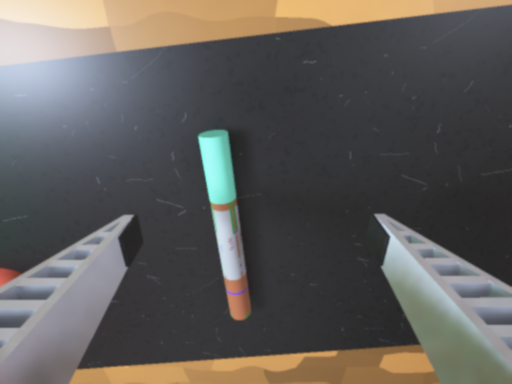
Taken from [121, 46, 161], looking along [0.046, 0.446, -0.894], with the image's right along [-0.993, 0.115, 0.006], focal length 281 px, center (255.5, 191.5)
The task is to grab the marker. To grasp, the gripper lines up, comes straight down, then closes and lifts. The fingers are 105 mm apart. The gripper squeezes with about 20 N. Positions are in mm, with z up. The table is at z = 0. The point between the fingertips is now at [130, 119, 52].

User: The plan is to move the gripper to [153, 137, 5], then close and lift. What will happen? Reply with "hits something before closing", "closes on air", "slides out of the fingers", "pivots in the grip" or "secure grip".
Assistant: secure grip

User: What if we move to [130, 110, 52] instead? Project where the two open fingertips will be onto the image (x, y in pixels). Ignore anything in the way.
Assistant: [134, 211] and [368, 210]

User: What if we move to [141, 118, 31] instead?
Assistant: [133, 206] and [331, 205]

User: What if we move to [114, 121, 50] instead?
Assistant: [176, 225] and [399, 224]

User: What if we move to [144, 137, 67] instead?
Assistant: [109, 283] and [343, 282]
